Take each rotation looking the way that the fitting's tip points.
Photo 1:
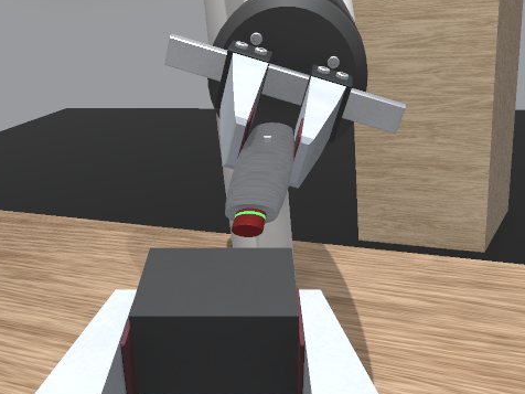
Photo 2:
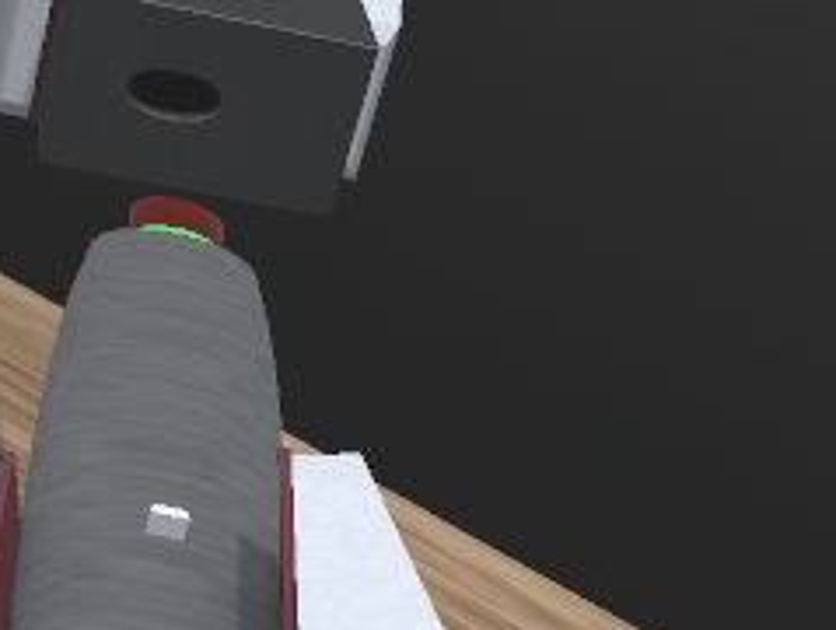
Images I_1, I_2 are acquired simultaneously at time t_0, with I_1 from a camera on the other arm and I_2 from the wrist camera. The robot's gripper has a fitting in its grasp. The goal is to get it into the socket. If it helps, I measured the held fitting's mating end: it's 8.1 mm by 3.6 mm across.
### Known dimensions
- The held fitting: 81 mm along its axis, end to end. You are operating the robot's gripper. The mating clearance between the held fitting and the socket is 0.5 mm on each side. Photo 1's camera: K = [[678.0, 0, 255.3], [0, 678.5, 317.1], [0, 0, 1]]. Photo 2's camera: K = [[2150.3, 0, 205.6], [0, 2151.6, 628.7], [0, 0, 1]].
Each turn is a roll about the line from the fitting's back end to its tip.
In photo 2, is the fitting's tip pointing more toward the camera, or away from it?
away
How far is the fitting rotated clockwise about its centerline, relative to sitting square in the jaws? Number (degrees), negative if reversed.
15
